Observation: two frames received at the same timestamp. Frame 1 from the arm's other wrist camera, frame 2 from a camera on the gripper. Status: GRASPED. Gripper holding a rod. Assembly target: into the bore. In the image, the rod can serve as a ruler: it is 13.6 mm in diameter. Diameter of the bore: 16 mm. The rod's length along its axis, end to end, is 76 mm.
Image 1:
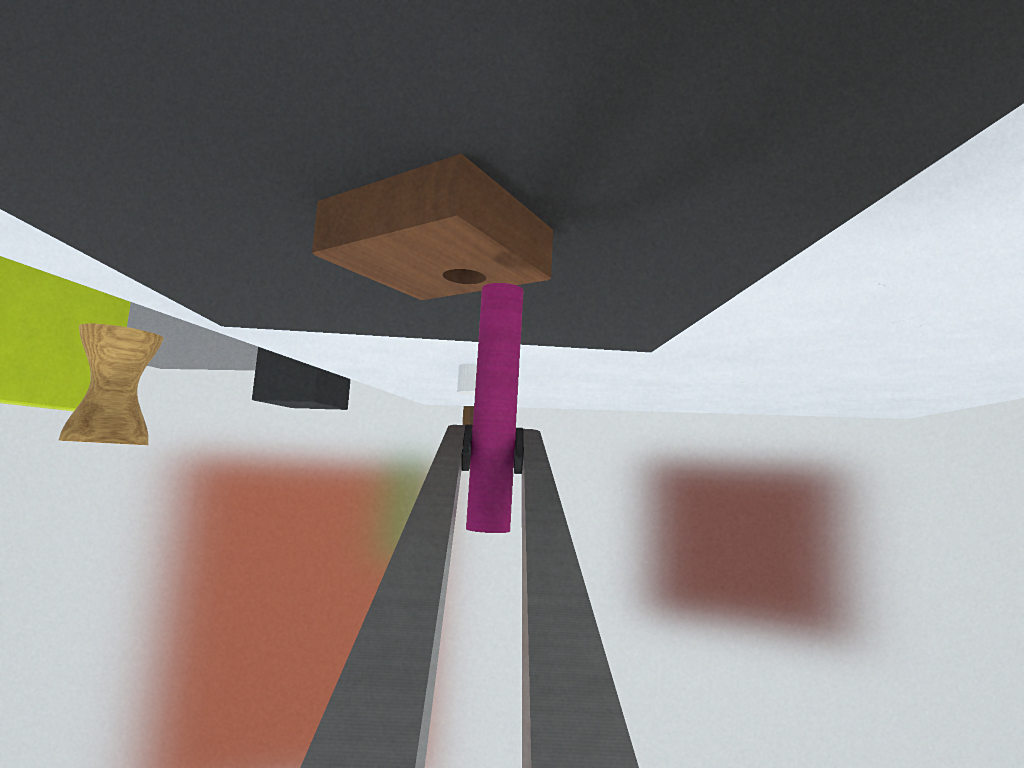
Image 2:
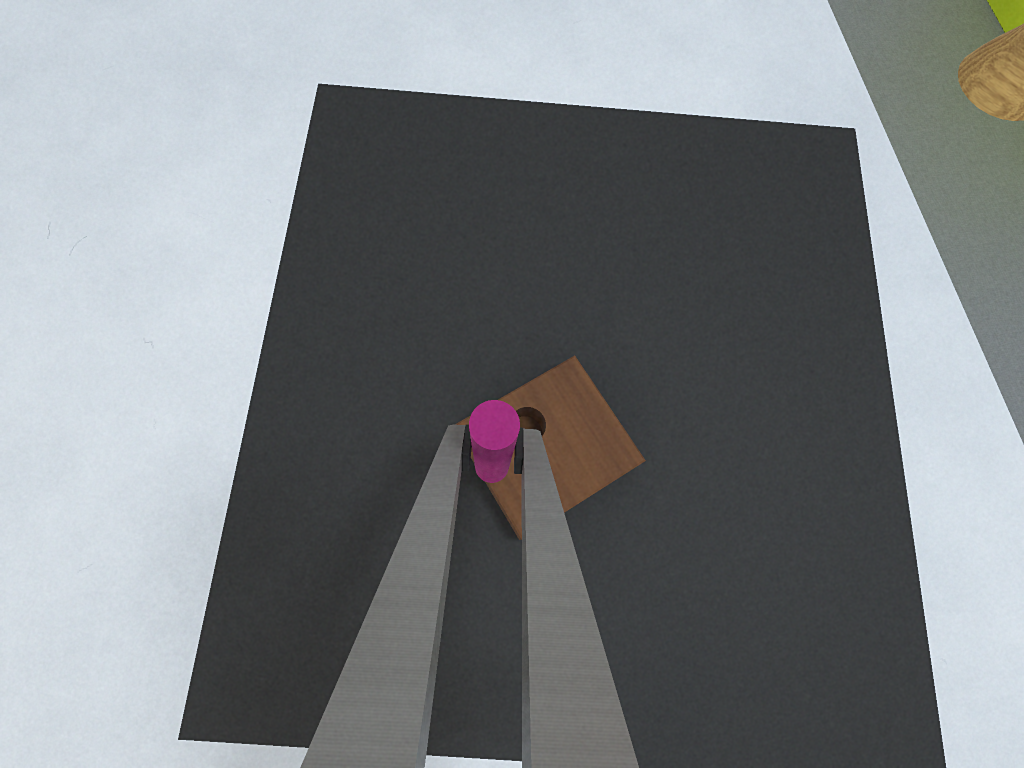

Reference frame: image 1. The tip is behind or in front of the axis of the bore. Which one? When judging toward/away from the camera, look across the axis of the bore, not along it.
In front

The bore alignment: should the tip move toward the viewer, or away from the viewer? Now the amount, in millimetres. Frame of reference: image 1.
Away, 20.4 mm
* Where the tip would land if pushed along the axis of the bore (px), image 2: (491, 469)
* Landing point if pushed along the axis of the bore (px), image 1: (504, 258)
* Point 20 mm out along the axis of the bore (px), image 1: (461, 330)
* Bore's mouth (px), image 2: (527, 424)
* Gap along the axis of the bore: 10.6 mm
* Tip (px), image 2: (492, 465)
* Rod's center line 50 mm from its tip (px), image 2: (493, 442)
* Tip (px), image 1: (502, 289)
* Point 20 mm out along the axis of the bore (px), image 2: (530, 413)
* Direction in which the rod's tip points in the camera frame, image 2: [-0.04, 0.29, 0.96]
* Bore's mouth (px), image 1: (464, 276)
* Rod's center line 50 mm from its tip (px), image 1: (493, 443)
